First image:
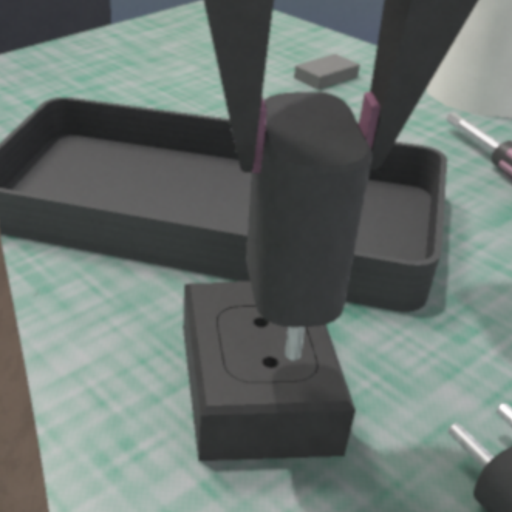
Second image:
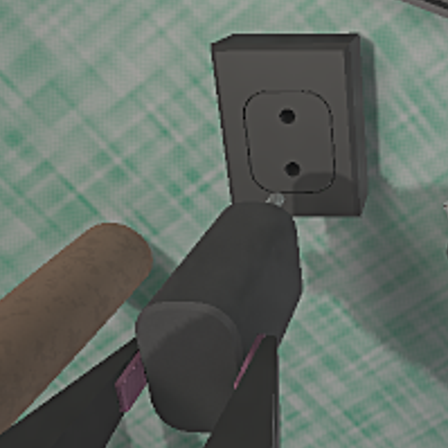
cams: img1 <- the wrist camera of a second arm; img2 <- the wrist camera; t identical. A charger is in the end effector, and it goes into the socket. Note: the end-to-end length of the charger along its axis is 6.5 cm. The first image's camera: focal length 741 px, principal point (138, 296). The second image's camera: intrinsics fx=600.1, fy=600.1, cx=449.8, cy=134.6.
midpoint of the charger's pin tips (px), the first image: (286, 331)
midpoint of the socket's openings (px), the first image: (265, 341)
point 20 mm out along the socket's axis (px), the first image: (271, 293)
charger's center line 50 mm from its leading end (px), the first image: (304, 181)
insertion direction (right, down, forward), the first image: [0.02, 0.78, 0.63]
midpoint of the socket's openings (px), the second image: (290, 143)
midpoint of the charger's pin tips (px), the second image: (280, 224)
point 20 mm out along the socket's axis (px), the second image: (273, 164)
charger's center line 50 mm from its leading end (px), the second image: (218, 329)
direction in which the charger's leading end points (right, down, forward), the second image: [0.03, -0.36, 0.93]
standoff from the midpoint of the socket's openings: 21.9 mm
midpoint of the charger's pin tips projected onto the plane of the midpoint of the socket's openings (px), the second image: (297, 196)
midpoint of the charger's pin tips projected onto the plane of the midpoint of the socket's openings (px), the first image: (278, 385)

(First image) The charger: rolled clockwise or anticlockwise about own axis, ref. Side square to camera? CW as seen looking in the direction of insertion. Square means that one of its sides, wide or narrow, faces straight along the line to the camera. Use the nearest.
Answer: anticlockwise

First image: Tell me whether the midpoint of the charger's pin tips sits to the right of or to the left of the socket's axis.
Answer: right

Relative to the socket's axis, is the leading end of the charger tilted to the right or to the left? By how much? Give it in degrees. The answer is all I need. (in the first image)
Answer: right, 1 degree

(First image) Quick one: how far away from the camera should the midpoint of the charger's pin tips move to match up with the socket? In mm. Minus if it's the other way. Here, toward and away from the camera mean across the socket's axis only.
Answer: 18.7

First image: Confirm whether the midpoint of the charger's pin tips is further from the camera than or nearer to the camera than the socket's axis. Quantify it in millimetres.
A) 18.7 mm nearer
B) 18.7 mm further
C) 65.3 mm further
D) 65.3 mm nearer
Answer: A

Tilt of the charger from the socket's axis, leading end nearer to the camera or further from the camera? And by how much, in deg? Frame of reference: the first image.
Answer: further, 3 degrees

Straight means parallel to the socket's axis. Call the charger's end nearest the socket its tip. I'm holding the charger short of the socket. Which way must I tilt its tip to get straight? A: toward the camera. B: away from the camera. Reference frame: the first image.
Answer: A

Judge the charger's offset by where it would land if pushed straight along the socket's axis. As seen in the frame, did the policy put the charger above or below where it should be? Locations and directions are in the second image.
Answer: Below
